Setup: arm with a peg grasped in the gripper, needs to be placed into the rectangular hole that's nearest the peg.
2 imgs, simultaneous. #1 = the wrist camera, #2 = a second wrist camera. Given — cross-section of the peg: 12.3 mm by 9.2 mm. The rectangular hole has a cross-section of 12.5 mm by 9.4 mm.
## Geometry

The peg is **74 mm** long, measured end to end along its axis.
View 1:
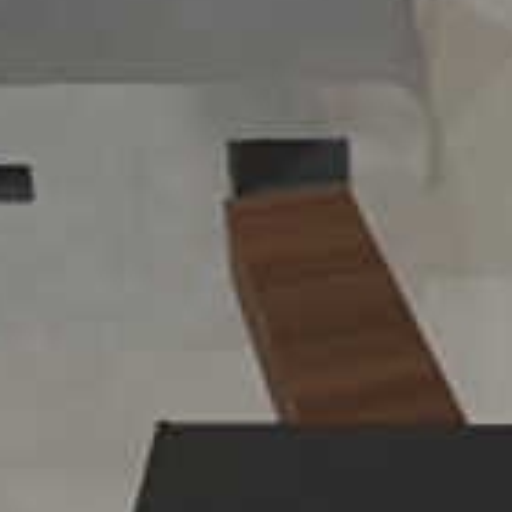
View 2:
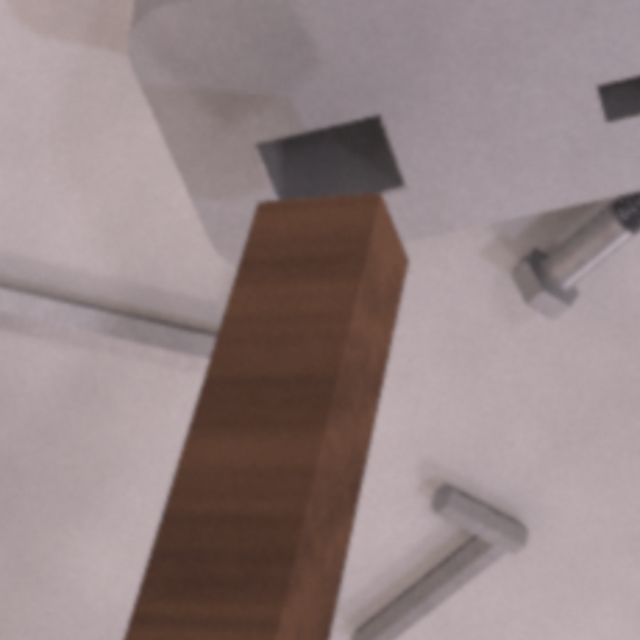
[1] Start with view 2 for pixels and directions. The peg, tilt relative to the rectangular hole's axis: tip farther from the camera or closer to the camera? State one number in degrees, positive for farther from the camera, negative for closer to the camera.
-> -6
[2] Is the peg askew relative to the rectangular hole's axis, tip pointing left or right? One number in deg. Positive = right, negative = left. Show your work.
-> Tip at (333, 231)
30 mm back along its center line: (263, 501)
If it were straight, that would be at (342, 483)
The difference has a component of 79.3 px left
At about 12.44 px/mm, that's 79.3 / 12.44 = 6.4 mm
Its rear end leans asin(6.4 / 30) = 12° that way, so its tip points right
=> 12
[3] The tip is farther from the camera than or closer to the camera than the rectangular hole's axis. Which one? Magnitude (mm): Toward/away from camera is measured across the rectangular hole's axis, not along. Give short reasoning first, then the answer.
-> View 2: tip at (333, 231), rectangular hole at (330, 167)
View 1: tip at (287, 229), rectangular hole at (290, 178)
Let g be the gap along the axis, d the offset away from view 2's camera, and s the offset to the right in view 2
s ≈ 0.1 mm
In view 2 it looks 6.0 mm out along the axis: 0.64 g + 0.77 d = 6.0
In view 1 it looks 5.1 mm out along the axis: 0.53 g - 0.83 d - 0.16 s = 5.1
Solving: g = 9.5 mm, d = -0.1 mm
=> Closer, 0.1 mm
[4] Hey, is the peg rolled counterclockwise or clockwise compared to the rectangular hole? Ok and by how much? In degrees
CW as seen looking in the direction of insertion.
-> Counterclockwise, 1°
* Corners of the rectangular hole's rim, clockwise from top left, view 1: (228, 141), (349, 139), (349, 214), (233, 216)
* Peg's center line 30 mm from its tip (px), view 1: (363, 412)
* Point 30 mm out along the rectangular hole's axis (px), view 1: (283, 360)
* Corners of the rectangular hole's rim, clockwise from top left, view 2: (255, 146), (378, 116), (404, 188), (284, 215)
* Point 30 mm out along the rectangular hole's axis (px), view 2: (337, 394)
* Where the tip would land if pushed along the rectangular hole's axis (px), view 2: (331, 166)
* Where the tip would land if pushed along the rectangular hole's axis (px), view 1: (289, 179)
